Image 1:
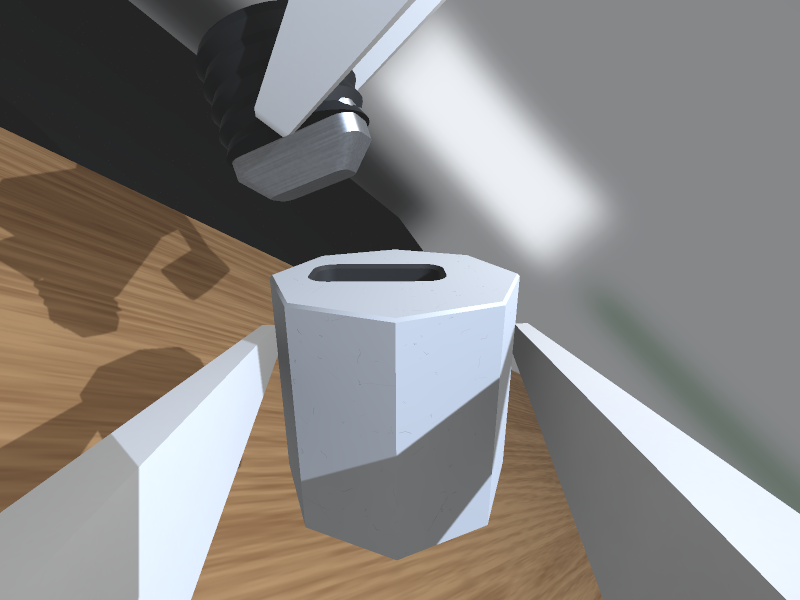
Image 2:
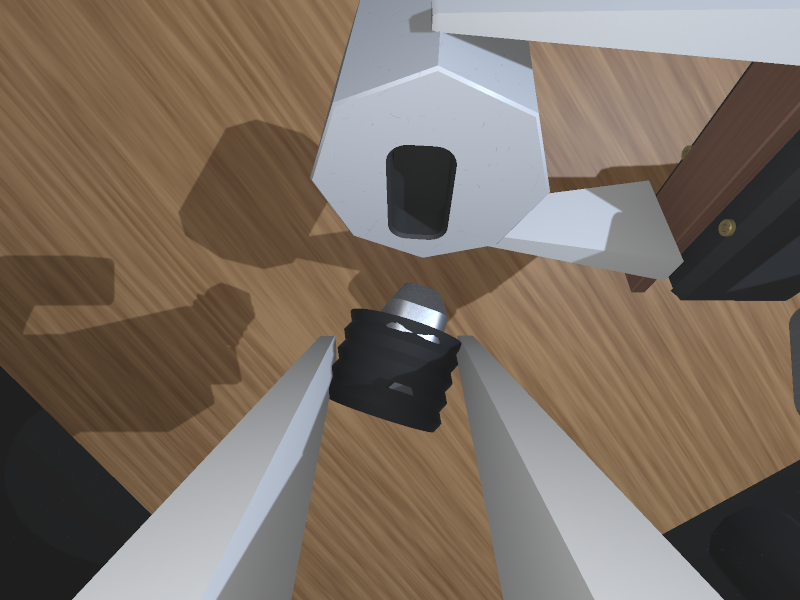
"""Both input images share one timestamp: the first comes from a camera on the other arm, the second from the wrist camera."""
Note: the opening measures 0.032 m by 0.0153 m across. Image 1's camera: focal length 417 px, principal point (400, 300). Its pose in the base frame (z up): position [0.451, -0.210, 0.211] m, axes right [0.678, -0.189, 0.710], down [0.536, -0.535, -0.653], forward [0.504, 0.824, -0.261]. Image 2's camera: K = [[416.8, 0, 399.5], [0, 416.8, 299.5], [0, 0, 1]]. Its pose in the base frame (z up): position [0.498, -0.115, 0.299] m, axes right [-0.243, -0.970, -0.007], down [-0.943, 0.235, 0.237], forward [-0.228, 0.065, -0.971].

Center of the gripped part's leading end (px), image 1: (313, 186)
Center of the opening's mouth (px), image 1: (378, 272)
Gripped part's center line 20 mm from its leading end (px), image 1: (285, 101)
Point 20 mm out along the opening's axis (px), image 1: (376, 190)
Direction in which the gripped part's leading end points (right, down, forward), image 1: [0.30, 0.95, 0.08]
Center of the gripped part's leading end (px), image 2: (417, 294)
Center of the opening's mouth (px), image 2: (419, 198)
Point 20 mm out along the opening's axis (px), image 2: (414, 258)
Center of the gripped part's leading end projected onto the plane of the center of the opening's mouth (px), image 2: (421, 234)
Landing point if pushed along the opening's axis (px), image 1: (319, 273)
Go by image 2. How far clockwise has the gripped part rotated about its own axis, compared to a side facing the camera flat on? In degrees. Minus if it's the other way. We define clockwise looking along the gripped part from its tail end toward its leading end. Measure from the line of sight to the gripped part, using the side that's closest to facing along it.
8
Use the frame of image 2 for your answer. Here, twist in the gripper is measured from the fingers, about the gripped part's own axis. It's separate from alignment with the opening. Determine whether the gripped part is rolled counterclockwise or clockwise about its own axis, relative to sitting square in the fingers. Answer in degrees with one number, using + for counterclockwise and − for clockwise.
-9
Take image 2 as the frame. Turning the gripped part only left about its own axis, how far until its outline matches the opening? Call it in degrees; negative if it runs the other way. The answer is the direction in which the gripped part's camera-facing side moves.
13
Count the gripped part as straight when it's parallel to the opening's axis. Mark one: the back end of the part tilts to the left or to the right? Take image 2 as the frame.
left
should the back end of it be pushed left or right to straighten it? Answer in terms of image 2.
right
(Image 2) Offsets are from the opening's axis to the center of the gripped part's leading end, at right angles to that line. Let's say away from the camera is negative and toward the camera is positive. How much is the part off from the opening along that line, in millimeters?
-14.6 mm
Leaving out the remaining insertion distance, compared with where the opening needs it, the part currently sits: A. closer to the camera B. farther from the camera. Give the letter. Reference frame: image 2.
B
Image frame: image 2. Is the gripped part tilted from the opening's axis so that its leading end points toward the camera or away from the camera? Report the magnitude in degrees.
18° toward
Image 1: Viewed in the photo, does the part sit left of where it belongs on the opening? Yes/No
Yes
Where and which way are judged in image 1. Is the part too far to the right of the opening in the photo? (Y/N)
N
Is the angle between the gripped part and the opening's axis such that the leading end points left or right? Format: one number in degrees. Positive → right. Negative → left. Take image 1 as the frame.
16
